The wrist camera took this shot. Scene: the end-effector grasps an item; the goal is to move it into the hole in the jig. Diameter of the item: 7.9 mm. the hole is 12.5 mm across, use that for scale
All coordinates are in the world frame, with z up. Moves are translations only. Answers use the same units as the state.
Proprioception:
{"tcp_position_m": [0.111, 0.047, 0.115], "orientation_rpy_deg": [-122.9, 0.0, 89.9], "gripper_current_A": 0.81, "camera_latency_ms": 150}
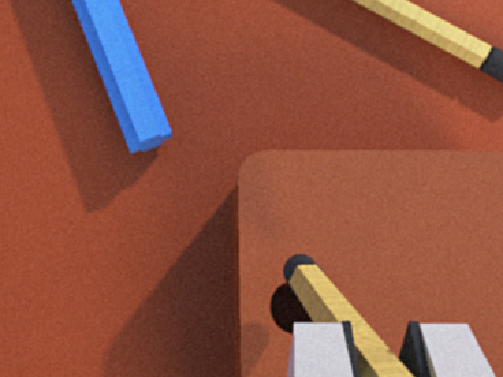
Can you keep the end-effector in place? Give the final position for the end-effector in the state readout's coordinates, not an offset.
[0.111, 0.047, 0.115]
